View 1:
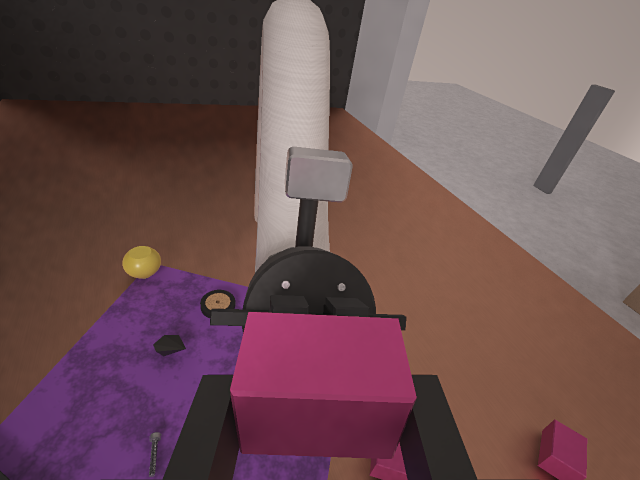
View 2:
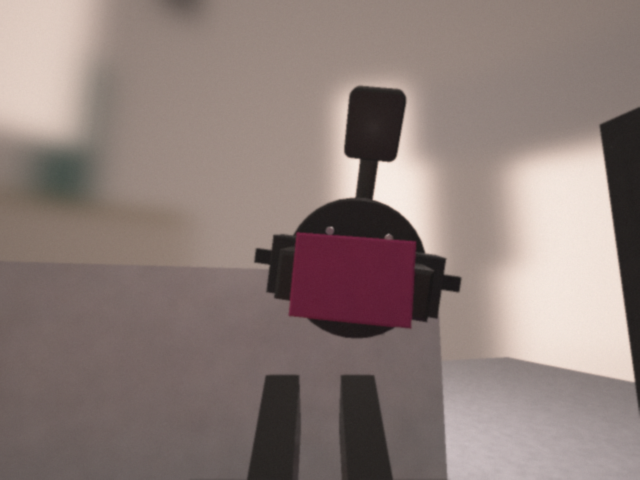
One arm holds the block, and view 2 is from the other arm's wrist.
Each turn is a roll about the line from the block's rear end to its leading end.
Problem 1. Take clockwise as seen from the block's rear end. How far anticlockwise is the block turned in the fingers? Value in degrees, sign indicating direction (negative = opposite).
-3

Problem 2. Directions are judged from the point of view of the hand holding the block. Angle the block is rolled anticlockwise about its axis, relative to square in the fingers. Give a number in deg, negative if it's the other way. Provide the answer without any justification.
-3

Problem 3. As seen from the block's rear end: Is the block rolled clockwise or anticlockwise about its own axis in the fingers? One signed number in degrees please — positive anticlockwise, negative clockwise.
-3

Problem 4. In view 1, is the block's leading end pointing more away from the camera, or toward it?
Away
